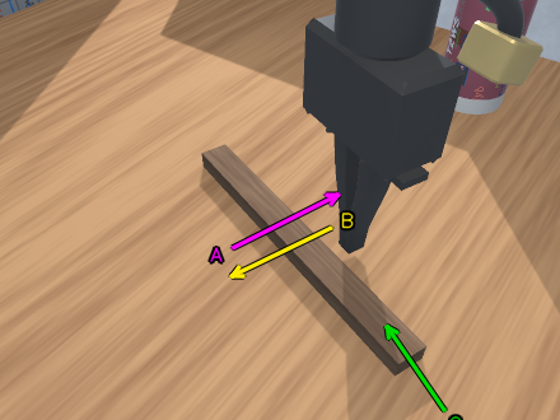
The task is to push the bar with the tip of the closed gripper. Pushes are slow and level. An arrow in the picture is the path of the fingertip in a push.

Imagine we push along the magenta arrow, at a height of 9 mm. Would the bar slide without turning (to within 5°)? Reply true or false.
false
